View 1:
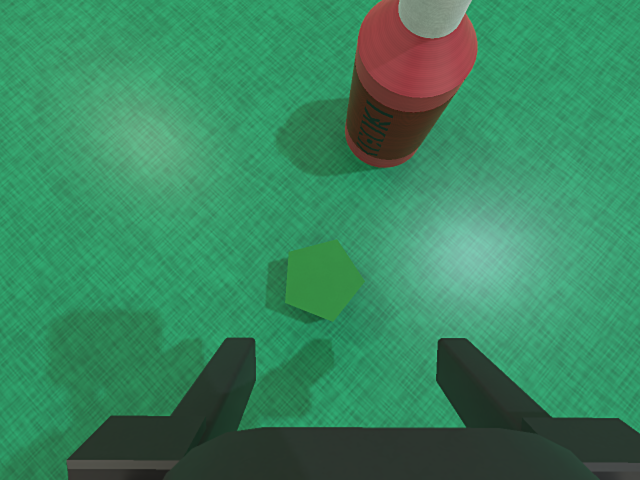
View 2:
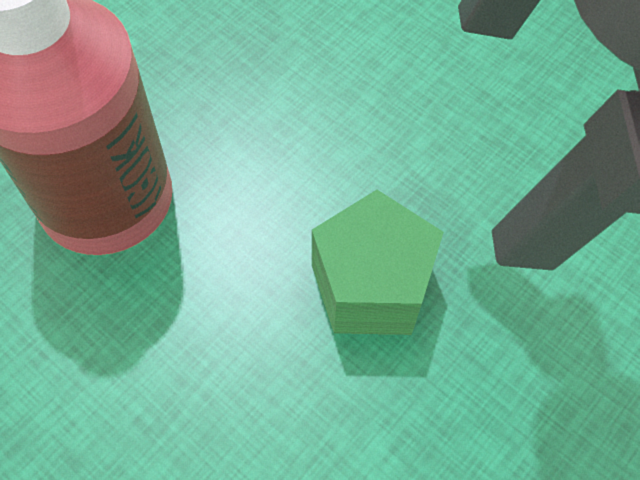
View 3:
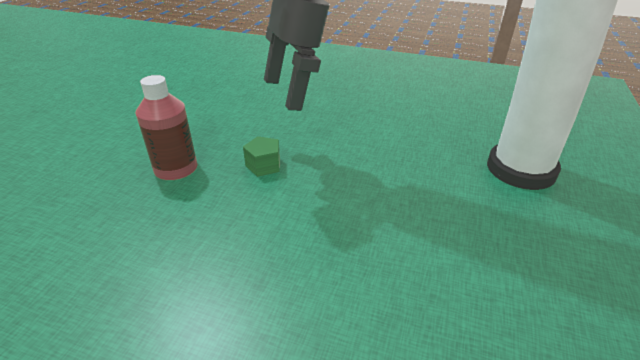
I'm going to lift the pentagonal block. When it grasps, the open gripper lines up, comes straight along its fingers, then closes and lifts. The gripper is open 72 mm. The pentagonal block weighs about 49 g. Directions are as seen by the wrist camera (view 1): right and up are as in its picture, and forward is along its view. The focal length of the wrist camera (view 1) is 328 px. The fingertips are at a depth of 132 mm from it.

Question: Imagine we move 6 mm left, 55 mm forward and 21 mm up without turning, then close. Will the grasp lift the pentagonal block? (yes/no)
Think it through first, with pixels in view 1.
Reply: Open fingertips: (264, 287) and (390, 287)
Their height above the table: 45 mm
Way in: clear.
Between the pads: nothing. They close 10 mm short of it.
Answer: no
